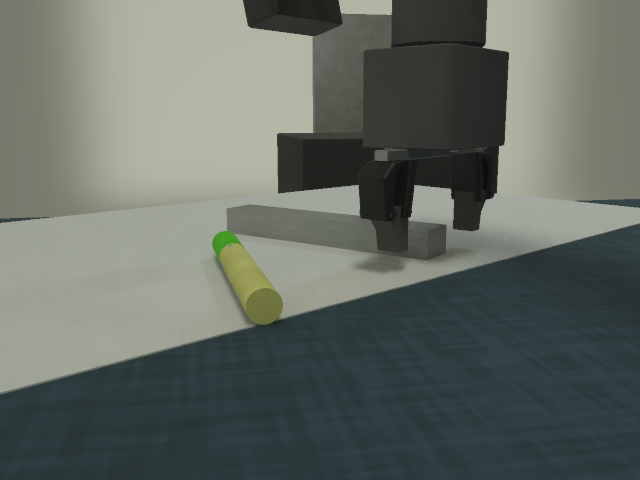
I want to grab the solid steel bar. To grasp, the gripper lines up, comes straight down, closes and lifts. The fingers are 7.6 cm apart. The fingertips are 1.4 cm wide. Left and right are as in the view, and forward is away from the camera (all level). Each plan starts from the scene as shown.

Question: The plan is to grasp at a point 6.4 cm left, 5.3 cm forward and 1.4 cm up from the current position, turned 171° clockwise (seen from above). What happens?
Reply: The fingers miss it, and close on air.

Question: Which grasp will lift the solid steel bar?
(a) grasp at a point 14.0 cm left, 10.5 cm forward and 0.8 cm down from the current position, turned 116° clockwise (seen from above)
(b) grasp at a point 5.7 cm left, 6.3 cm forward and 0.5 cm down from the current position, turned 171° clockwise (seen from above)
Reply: (b)

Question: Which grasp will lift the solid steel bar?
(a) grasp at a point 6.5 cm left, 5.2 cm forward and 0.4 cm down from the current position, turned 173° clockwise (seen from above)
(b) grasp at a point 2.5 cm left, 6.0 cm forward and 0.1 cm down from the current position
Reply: (a)

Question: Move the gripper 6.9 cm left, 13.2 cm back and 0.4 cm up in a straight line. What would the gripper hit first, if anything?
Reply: The solid steel bar

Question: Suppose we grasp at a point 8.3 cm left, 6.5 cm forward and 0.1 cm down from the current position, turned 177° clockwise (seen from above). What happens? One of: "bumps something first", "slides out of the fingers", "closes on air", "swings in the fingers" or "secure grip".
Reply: secure grip

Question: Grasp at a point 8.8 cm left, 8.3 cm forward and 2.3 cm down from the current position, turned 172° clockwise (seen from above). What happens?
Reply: A finger hits the table on the way in.

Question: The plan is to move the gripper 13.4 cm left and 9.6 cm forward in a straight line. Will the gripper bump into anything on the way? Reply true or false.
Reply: false

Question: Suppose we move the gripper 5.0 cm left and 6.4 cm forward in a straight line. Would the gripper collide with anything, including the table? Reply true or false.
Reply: false
